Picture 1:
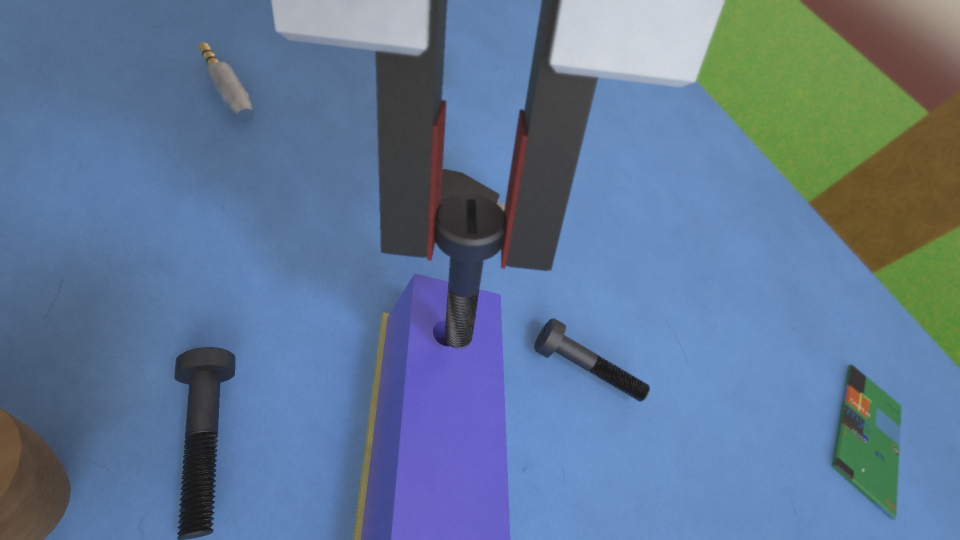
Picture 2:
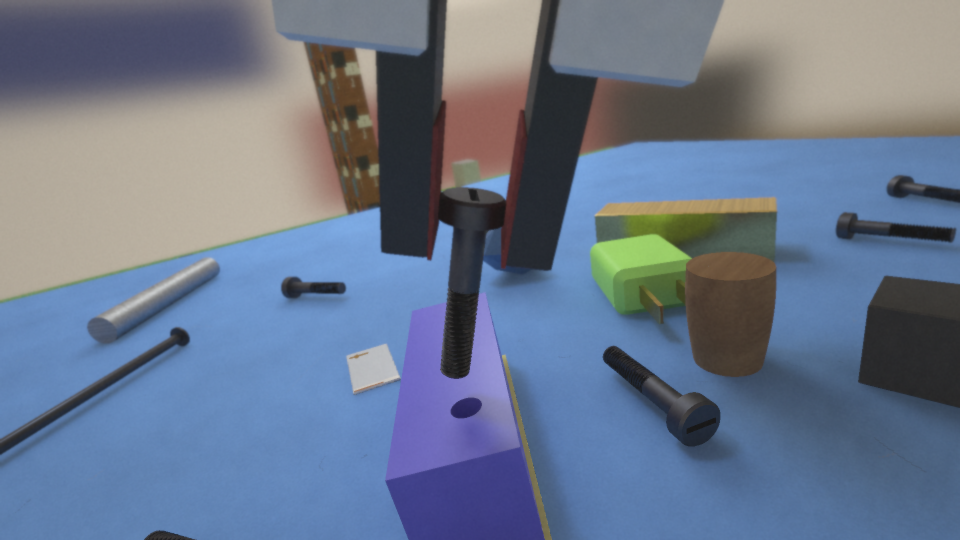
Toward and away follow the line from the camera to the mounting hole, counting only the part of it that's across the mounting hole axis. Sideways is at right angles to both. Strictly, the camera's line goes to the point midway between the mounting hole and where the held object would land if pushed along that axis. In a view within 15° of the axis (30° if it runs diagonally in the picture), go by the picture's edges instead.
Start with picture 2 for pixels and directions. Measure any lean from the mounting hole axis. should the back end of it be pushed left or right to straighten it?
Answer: left

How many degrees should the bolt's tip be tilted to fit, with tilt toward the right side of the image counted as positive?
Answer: 19°

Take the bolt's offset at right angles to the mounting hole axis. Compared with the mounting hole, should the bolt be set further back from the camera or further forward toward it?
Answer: Further forward

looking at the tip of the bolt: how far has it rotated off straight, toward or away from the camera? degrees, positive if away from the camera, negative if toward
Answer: +8°

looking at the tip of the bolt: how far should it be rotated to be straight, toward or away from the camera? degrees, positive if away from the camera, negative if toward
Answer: -8°

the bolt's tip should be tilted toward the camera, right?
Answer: yes
